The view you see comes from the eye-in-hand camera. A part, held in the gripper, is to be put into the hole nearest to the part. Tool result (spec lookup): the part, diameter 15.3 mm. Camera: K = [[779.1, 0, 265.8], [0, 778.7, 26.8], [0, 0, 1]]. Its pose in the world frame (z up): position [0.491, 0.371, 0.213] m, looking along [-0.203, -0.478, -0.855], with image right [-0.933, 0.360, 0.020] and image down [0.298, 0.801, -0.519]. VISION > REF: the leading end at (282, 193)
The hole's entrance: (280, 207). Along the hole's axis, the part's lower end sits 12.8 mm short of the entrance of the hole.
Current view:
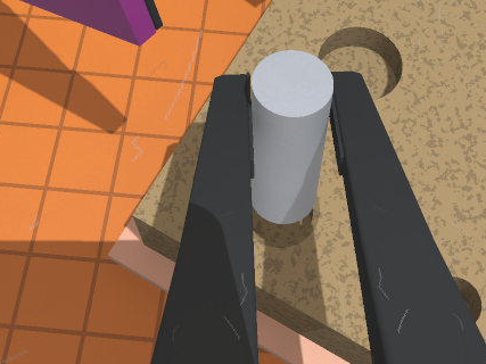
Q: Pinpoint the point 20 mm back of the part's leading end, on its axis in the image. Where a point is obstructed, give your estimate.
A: (286, 147)
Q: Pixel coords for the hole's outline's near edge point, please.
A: (276, 241)
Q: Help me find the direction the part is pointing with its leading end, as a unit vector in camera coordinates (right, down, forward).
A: [-0.03, 0.64, 0.77]
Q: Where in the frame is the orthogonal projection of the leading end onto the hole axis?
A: (281, 189)
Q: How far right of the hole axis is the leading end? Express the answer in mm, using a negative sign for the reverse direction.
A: 0
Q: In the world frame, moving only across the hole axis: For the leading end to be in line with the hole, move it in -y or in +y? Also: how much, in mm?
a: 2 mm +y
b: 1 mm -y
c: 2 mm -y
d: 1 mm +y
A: b
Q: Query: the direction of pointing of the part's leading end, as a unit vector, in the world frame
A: [0.06, 0.13, -0.99]
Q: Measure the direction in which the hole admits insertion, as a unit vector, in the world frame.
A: [0.00, 0.00, -1.00]
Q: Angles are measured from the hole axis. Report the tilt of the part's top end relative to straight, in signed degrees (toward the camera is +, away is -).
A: -8°
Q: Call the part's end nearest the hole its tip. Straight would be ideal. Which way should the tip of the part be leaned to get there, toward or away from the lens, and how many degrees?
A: Away from the lens, 8°
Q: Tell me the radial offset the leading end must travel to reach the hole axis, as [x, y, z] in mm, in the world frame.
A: [-0.1, -0.8, 0.0]
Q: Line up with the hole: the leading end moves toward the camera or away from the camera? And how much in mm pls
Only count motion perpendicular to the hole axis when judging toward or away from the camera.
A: away, 1 mm
